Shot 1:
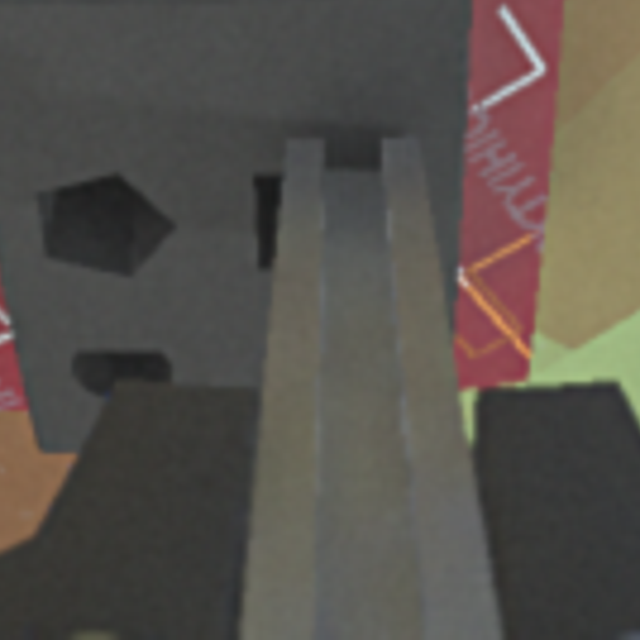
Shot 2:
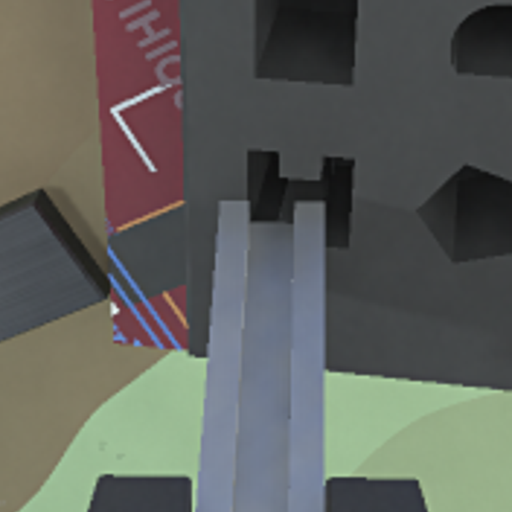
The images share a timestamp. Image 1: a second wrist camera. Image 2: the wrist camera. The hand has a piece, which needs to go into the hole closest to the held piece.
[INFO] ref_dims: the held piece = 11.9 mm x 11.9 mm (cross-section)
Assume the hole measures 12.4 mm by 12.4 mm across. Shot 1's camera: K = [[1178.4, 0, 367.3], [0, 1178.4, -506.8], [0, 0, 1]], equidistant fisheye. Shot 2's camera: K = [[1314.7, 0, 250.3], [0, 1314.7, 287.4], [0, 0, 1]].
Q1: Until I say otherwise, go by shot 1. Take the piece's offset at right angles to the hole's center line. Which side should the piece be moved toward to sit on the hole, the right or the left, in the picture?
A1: left
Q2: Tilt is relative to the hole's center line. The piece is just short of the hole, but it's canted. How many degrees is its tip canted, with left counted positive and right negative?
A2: -5°
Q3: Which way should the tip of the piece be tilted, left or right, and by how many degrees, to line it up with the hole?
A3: Left, 5 degrees
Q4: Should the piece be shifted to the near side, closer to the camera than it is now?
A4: No
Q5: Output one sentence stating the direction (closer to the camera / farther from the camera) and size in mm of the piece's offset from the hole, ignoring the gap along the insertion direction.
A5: The piece is 4.1 mm closer to the camera.
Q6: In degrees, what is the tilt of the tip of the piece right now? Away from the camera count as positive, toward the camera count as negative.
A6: +11°
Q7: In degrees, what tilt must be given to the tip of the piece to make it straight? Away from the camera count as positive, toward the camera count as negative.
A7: -11°
